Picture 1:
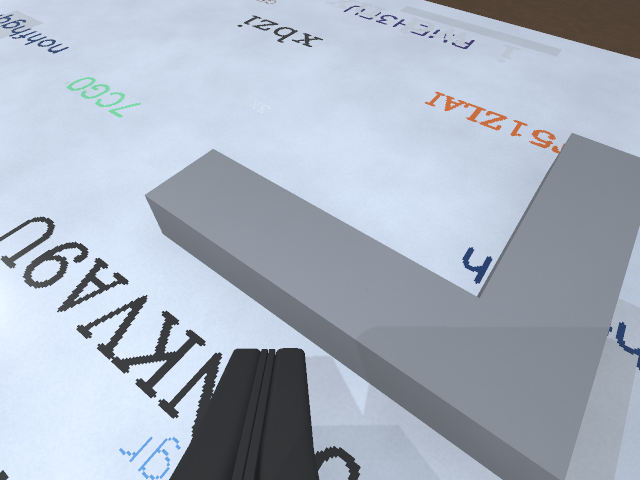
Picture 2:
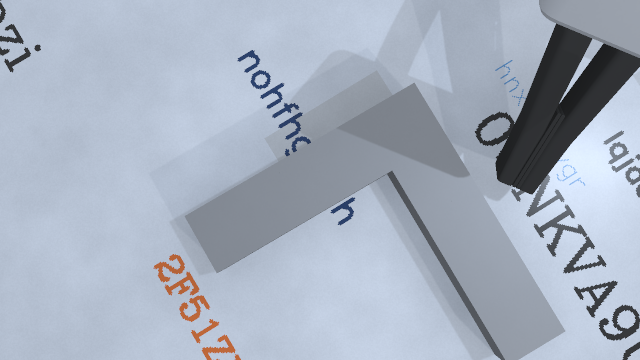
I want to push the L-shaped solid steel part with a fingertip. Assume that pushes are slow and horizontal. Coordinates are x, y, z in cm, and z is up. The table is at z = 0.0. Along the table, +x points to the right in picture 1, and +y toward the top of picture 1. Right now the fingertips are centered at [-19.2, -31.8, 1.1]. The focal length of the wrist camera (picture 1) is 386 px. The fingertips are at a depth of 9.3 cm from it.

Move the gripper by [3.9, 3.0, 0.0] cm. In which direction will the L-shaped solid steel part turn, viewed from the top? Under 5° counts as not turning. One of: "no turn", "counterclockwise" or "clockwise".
no turn

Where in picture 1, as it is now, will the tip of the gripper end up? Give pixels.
[411, 280]

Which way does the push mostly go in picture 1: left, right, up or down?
right

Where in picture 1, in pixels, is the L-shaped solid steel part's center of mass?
[436, 266]
